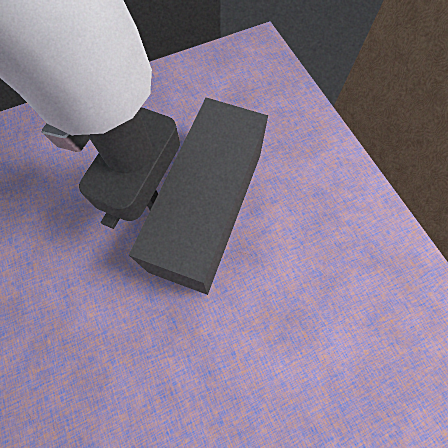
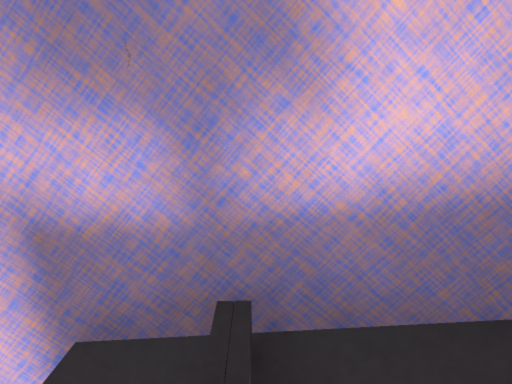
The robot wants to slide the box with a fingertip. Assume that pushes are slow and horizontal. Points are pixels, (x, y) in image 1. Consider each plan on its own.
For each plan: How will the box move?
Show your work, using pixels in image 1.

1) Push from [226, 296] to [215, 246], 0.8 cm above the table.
Center of mass: [206, 196]
Looking along the push, its line passes 0.2 cm left of the center of mass.
The fingertip meets that side 58° from head-on, so it slides along it, and the force ends up left of the center of mass.
That turns it clockwise.
Answer: It slides, and turns clockwise by about 10° (seen from above).

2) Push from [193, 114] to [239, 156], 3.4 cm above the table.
Center of mass: [206, 196]
Looking along the push, its line passes 7.0 cm left of the center of mass.
Pushing on the left turns it clockwise.
Answer: It slides, and turns clockwise by about 25° (seen from above).

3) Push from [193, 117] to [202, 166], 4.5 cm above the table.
Center of mass: [206, 196]
The line of the push goes through the center of mass.
The fingertip meets that side 60° from head-on, so it slides along it, and the force ends up left of the center of mass.
That turns it clockwise.
Answer: It slides, and turns clockwise by about 10° (seen from above).
